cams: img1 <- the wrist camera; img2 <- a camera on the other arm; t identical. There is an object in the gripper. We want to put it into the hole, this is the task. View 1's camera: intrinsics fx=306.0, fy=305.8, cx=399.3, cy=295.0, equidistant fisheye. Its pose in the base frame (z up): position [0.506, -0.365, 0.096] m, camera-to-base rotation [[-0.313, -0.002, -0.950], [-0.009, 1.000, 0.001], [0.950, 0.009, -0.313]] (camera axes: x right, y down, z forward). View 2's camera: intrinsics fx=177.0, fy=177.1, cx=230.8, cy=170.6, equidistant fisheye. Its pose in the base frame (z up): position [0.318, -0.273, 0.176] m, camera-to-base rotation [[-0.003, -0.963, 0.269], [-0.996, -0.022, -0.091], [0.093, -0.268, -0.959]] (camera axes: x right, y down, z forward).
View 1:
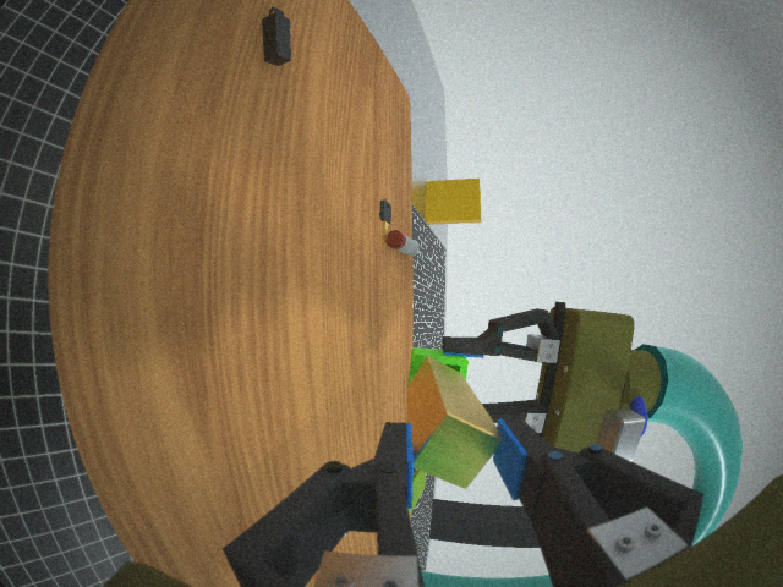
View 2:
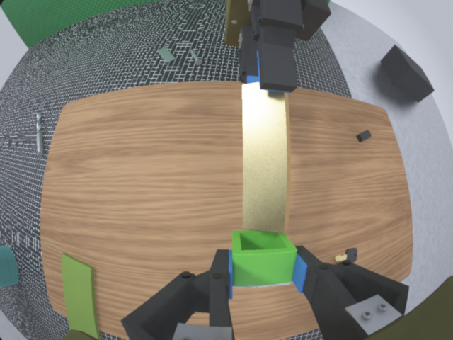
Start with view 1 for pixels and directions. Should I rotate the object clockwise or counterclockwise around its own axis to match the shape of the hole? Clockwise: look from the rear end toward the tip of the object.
Counterclockwise

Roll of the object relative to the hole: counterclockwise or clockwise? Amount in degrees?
24° clockwise

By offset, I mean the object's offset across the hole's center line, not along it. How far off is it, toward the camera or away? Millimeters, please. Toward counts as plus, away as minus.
+5.8 mm

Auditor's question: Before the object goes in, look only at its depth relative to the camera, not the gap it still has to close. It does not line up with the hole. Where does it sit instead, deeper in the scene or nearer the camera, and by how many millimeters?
Nearer the camera, 5.8 mm

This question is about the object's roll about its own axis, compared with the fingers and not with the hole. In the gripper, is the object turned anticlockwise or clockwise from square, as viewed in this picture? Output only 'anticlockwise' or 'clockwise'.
clockwise

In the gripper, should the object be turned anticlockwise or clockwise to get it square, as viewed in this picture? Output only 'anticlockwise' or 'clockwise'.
anticlockwise

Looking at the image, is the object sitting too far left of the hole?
Yes
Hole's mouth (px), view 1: (437, 383)
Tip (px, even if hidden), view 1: (434, 380)
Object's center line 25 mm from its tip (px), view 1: (438, 393)
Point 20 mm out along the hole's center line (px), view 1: (441, 393)
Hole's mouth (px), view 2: (261, 240)
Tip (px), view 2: (267, 225)
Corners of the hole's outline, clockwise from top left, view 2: (239, 232), (276, 231), (287, 247), (241, 250)
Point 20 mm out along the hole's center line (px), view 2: (262, 211)
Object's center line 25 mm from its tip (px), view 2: (268, 189)
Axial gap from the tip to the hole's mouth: 9.2 mm
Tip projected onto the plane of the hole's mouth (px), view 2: (266, 237)
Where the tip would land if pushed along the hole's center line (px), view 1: (432, 377)
